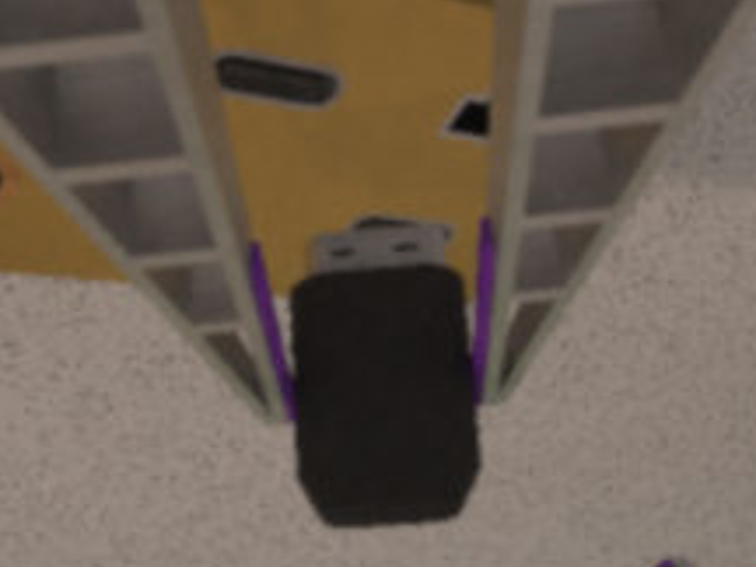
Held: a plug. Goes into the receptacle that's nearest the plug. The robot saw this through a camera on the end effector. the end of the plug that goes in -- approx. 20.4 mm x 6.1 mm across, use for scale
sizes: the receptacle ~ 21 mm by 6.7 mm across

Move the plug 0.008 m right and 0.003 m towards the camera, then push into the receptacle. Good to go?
Not yet. That move goes the wrong way. Tilt the plug's rear end 10° right, pivoting on its tip. Roll it 31° clockwise, as seen from its rear end. Shift the plug 0.008 m left and 0.003 m towards the camera. Then push it straight in.
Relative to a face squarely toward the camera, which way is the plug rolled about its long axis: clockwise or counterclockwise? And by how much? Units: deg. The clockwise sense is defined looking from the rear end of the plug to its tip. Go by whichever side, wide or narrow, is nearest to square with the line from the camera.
Counterclockwise, 1°
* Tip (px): (373, 240)
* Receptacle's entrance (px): (274, 80)
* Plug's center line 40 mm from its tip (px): (390, 499)
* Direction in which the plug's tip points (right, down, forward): [-0.05, -0.95, 0.32]
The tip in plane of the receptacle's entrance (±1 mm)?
No
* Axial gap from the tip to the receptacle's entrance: 0.029 m
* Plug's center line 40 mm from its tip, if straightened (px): (442, 492)
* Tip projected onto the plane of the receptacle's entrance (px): (329, 80)
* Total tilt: 10°
